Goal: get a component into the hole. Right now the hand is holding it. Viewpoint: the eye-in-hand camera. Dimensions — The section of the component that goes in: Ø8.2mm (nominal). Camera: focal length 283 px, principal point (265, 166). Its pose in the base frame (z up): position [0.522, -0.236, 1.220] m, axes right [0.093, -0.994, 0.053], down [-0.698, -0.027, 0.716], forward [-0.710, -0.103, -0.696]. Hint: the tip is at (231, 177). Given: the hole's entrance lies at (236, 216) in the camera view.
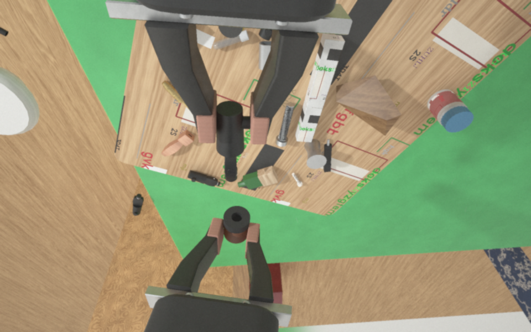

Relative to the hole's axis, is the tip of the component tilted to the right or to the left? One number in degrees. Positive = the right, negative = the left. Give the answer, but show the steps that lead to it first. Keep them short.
Tip at (231, 177)
50 mm back along its center line: (229, 115)
If it were straight, that would be at (231, 115)
The difference has a component of 1.9 px to the left
At about 1.91 px/mm, that's 1.9 / 1.91 = 1.0 mm
Its back end leans asin(1.0 / 50) = 1° that way, so its tip points to the right
=> 1
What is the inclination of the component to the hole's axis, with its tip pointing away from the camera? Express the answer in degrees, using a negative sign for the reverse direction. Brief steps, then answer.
If it were straight, the component would be seen about 40° from end-on
It's seen about 41° from end-on
Its back end leans 41 - 40 = 1° further from the camera, so its tip points nearer to the camera
=> -1
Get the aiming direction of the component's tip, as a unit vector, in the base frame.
[-1.00, -0.02, -0.01]
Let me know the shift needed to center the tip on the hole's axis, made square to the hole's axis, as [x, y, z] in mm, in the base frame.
[-0.1, -4.7, 2.6]
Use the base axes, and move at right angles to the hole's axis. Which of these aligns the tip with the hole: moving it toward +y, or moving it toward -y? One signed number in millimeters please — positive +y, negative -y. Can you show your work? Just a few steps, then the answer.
Move to the right ≈ 4.7 mm, along [0.00, -1.00, -0.01]
Move further from the camera ≈ -2.6 mm, along [0.03, 0.01, -1.00]
y: 4.7 × -1.0 + -2.6 × 0.01 = -4.7 mm
=> -4.7
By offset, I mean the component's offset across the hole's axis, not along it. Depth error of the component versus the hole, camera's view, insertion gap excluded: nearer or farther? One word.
farther
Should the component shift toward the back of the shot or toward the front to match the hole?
Toward the front
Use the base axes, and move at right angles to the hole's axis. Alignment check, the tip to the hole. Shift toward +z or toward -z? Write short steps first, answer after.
Move to the right ≈ 4.7 mm, along [0.00, -1.00, -0.01]
Move further from the camera ≈ -2.6 mm, along [0.03, 0.01, -1.00]
z: 4.7 × -0.01 + -2.6 × -1.0 = 2.6 mm
=> +z
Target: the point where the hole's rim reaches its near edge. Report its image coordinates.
(236, 221)
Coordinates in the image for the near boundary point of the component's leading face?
(230, 182)
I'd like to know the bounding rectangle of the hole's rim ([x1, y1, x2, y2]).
[231, 212, 242, 221]
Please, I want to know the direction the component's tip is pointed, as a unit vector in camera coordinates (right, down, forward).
[-0.07, 0.69, 0.72]
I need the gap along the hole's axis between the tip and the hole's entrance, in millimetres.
43.1
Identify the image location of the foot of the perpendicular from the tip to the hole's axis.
(238, 180)
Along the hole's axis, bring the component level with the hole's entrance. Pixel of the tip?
(230, 214)
